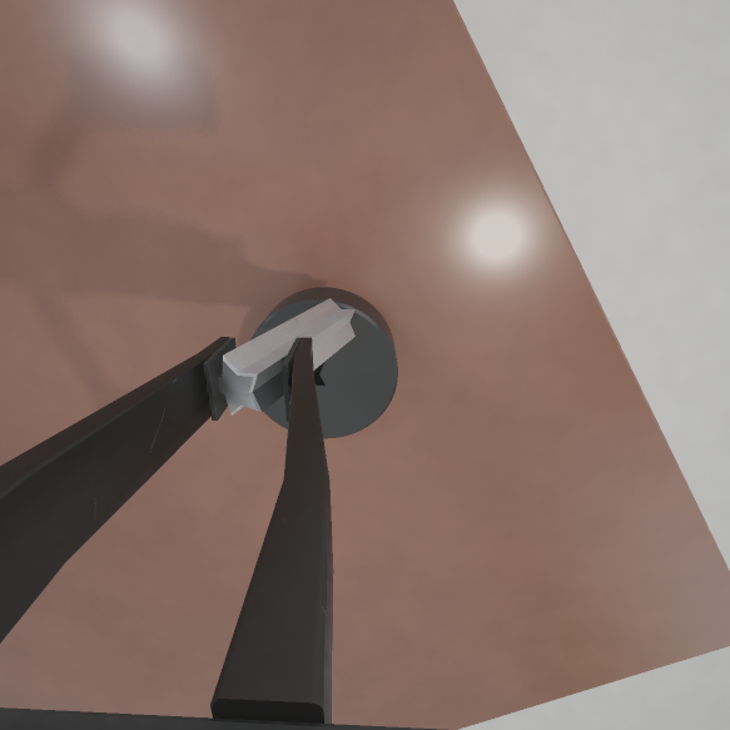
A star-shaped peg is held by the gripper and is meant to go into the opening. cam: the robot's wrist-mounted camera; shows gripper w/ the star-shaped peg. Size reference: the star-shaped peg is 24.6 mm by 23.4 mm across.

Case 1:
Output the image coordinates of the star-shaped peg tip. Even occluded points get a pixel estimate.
(338, 320)
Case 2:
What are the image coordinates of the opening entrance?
(307, 374)
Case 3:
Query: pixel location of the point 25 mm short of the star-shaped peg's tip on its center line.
(316, 334)
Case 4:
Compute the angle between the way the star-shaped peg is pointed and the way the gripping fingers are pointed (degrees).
21
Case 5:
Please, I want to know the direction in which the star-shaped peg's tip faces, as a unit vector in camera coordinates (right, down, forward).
[0.40, -0.34, 0.85]
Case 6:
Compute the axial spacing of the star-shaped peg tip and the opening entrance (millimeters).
13.0
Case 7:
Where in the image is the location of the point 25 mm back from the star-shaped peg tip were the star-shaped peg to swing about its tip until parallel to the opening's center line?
(334, 336)
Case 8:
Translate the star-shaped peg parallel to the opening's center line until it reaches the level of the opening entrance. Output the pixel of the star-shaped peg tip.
(340, 313)
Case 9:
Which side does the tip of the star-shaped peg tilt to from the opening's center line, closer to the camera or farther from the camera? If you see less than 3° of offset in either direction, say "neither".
closer
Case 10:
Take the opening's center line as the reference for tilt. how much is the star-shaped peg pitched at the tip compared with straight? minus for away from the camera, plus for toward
+7°
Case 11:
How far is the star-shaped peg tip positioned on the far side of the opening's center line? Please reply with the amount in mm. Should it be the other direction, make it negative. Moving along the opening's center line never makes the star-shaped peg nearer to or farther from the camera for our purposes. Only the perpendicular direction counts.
-43.9
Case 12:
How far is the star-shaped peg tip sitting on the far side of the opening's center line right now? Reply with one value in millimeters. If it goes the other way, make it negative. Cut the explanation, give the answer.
-43.9
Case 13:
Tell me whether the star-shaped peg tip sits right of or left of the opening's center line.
right
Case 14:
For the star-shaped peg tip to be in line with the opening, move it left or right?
left
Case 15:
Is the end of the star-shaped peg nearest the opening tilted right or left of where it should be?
right
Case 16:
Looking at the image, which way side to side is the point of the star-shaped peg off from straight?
Right
